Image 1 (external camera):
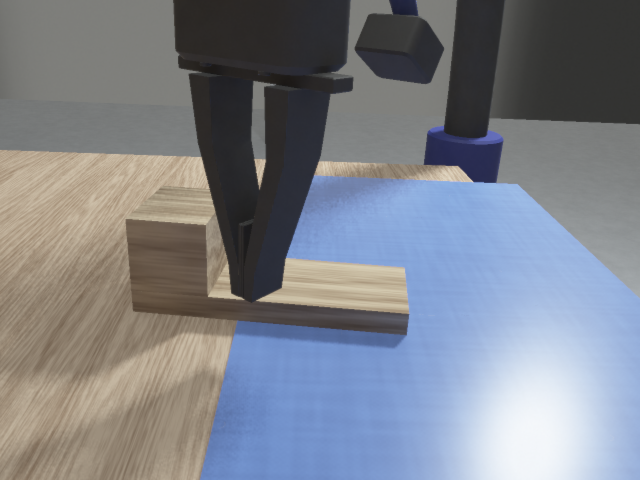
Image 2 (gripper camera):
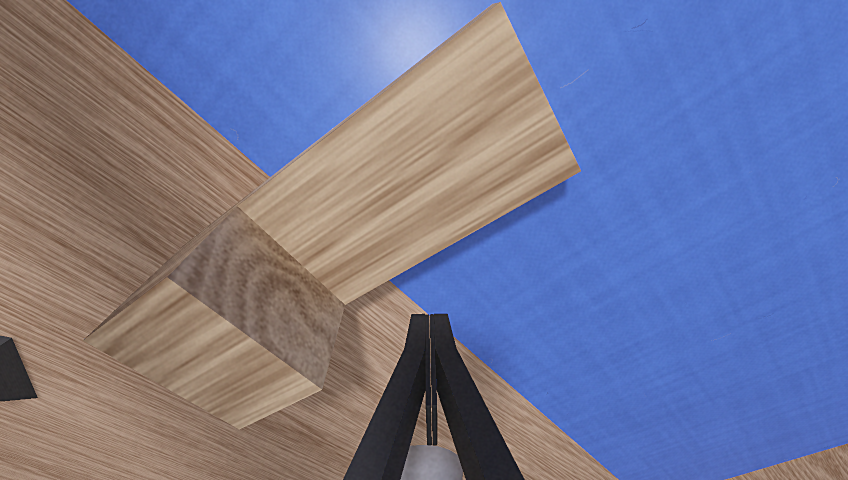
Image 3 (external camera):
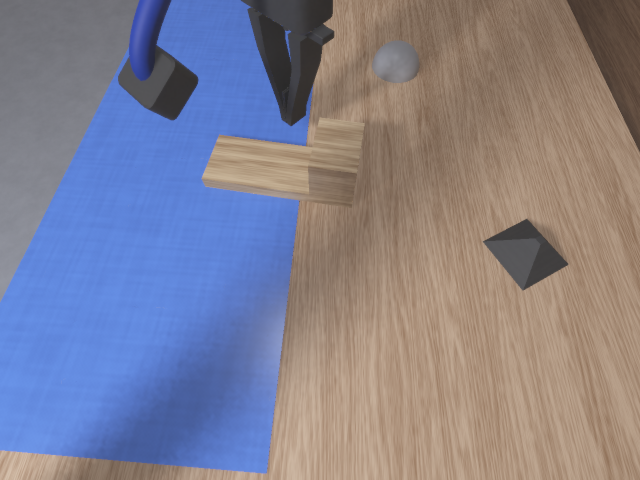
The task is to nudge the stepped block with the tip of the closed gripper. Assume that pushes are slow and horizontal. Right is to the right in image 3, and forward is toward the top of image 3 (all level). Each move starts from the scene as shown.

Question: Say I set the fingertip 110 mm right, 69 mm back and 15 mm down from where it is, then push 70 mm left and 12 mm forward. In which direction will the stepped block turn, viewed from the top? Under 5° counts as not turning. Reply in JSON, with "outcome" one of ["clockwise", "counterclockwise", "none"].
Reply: {"outcome": "none"}

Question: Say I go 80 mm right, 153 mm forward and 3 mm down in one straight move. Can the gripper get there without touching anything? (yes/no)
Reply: yes

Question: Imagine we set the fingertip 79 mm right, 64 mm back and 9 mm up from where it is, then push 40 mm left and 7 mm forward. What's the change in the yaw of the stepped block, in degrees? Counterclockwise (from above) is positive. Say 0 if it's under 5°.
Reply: 0
